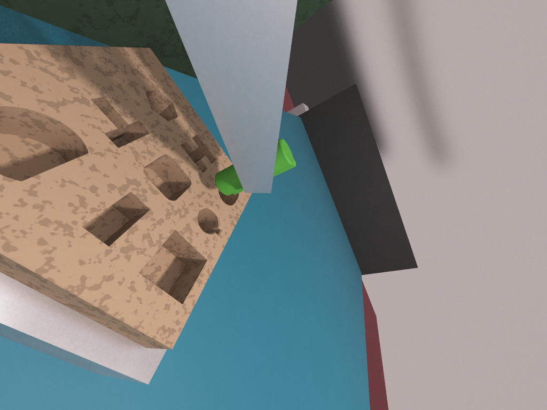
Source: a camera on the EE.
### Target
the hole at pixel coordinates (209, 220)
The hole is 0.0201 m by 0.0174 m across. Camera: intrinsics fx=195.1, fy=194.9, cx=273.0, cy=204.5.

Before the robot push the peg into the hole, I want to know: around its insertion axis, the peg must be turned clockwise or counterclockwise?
Clockwise
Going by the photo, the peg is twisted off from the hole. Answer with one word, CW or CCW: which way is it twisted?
CCW
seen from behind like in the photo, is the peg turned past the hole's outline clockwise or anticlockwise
anticlockwise
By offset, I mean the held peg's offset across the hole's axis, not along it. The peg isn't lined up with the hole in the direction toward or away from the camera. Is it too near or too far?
Too far
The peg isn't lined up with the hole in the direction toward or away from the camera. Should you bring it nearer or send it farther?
Nearer
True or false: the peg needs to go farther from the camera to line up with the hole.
False
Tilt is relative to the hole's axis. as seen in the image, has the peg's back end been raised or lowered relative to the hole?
it's been raised.
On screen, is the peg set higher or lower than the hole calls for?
higher
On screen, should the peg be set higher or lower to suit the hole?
lower
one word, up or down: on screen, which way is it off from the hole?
up
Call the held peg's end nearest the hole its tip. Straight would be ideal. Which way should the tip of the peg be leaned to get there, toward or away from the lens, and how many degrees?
Away from the lens, 4°
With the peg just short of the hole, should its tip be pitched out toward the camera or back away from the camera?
Back away from the camera
